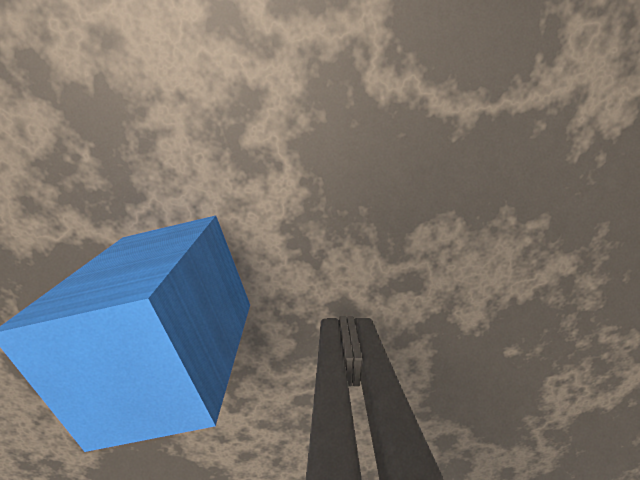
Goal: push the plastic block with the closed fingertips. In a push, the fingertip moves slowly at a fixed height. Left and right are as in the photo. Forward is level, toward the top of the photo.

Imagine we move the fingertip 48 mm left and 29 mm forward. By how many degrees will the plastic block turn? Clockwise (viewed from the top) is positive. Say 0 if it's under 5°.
-20
